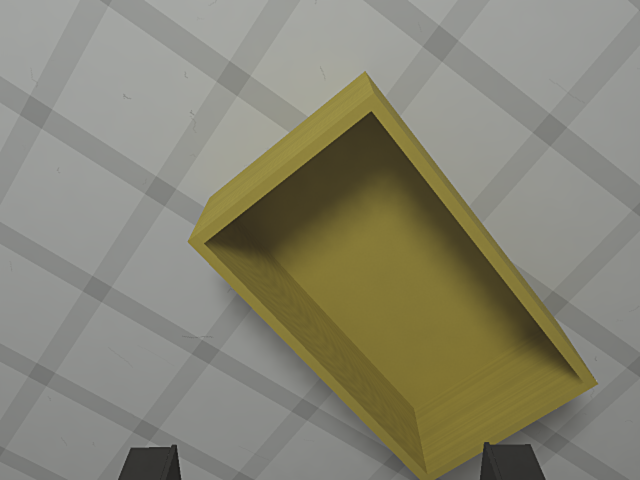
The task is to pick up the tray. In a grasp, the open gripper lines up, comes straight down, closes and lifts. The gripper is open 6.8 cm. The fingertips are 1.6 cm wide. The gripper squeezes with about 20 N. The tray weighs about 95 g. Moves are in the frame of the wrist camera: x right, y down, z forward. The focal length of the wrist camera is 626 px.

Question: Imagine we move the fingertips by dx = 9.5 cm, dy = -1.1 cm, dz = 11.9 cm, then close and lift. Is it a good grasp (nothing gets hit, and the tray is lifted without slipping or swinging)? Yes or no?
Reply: Yes

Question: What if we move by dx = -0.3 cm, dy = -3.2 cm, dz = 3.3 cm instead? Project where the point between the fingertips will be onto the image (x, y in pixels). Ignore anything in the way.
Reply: (317, 310)

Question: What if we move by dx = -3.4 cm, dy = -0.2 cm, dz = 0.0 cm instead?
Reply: (181, 461)

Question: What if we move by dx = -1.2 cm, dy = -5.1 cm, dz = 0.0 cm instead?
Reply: (275, 246)

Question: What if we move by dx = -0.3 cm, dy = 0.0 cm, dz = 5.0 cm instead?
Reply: (316, 410)

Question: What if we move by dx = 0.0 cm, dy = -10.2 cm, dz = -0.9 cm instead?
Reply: (330, 2)

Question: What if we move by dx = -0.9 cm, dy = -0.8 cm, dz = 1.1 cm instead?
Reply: (292, 418)
